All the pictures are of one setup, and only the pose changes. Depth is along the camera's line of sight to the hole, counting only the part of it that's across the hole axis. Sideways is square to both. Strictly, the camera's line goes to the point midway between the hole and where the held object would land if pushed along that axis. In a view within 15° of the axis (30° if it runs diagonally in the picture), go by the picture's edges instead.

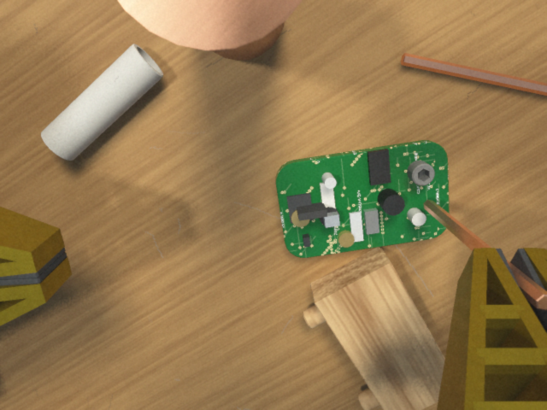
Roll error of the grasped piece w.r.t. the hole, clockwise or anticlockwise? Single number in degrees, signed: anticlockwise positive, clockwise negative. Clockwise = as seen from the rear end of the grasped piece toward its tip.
8
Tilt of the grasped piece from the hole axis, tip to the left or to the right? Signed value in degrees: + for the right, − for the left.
0
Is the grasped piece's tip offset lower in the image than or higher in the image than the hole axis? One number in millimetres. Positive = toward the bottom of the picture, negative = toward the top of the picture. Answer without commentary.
9.7
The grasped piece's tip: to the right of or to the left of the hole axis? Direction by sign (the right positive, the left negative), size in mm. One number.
2.5
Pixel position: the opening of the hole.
(423, 175)

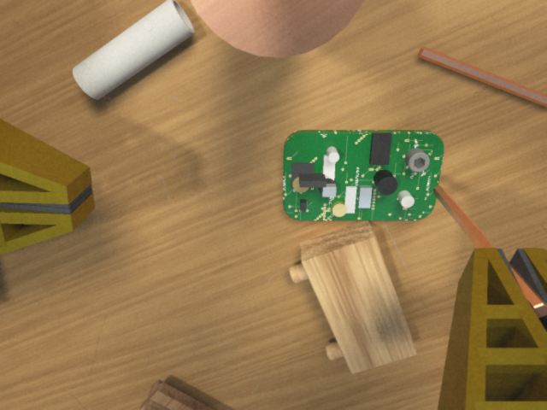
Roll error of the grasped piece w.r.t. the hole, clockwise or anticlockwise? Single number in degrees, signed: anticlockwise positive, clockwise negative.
-3
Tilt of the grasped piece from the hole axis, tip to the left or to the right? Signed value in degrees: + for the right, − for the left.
1
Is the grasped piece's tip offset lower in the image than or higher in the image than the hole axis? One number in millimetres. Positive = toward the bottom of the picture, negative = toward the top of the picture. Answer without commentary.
4.1
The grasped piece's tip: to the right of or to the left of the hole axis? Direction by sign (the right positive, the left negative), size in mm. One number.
2.2
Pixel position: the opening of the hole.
(419, 163)

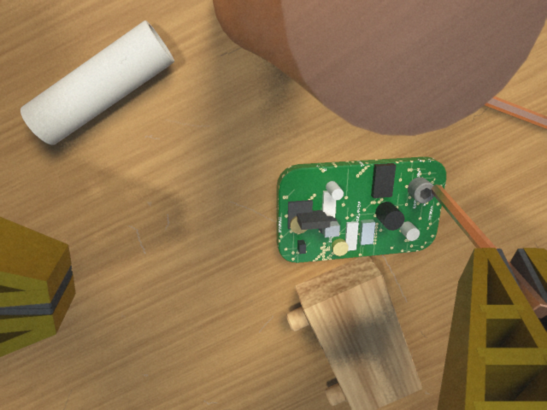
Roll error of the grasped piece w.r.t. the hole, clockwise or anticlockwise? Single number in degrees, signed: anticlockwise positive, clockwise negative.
16
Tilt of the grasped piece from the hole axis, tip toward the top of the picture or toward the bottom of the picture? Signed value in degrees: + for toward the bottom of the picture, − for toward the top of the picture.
-6
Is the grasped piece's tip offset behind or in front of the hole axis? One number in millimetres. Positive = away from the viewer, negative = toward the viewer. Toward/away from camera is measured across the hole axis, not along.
1.6
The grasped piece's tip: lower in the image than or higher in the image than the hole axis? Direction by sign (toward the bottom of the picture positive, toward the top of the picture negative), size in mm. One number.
-3.1
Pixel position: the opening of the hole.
(425, 193)

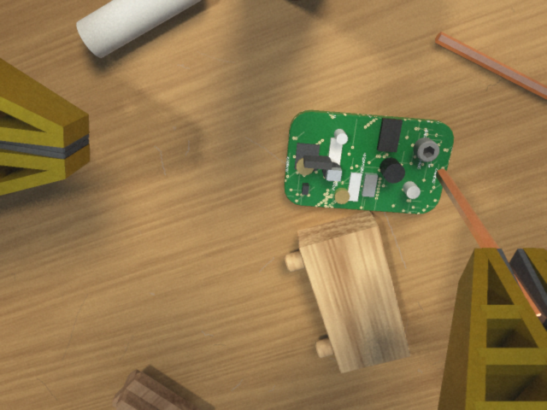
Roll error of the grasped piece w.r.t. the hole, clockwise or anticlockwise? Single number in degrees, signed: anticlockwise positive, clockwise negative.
0
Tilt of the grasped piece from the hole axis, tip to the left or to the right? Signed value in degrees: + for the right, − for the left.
1
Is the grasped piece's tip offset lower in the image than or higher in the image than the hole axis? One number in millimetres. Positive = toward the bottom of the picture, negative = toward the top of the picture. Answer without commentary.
3.4
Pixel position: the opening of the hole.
(428, 152)

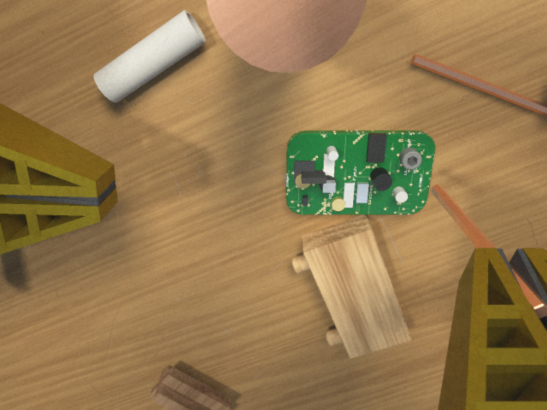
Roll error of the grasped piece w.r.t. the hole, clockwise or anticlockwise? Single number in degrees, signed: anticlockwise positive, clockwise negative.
0
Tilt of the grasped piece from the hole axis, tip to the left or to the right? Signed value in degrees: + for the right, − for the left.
0
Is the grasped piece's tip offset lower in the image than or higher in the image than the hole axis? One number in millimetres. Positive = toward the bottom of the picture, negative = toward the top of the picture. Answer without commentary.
0.0
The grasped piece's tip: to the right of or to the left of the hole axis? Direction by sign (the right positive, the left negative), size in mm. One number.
0.0
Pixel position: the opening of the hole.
(412, 161)

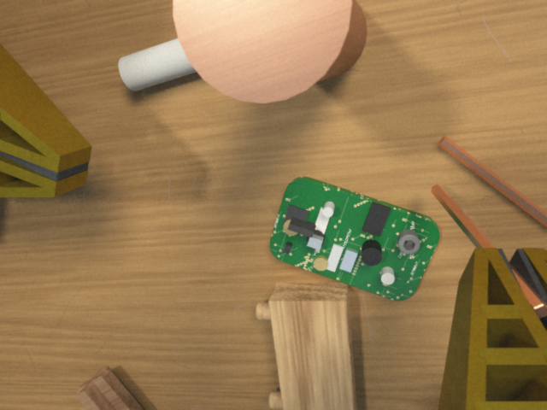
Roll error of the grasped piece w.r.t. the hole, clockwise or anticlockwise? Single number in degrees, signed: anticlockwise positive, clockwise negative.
15
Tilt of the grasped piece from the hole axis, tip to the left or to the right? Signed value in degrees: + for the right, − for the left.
-9
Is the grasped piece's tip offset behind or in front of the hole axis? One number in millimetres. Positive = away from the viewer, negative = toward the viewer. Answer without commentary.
-17.5
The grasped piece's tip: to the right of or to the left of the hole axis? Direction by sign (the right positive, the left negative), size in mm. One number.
13.4
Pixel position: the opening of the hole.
(409, 245)

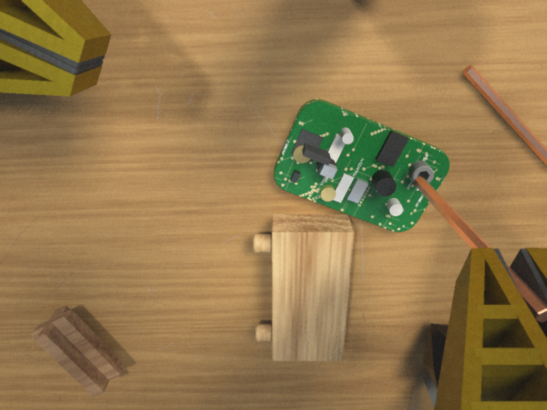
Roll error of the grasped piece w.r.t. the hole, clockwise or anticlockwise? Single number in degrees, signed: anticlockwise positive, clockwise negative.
22
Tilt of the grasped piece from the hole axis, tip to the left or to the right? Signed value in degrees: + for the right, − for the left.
-7
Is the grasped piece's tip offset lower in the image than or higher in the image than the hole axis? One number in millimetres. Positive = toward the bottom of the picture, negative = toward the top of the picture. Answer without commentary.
-2.5
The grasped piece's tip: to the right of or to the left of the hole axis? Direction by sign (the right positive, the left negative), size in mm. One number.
-4.9
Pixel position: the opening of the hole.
(423, 176)

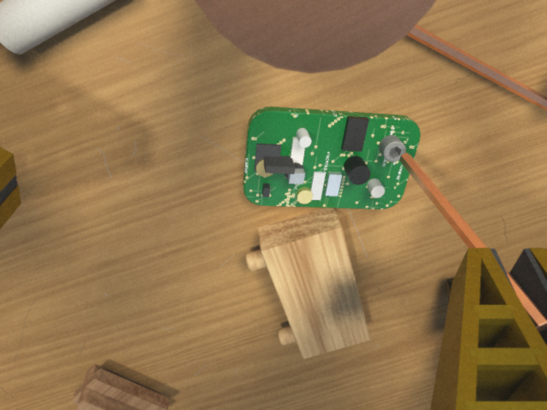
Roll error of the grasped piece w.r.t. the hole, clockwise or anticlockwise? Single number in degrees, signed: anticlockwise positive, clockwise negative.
-1
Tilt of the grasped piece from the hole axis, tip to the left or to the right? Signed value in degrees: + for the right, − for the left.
0
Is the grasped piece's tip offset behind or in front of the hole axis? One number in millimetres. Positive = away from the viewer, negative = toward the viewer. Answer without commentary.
-1.6
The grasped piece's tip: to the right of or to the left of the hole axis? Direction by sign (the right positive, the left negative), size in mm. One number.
1.2
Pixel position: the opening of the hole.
(395, 152)
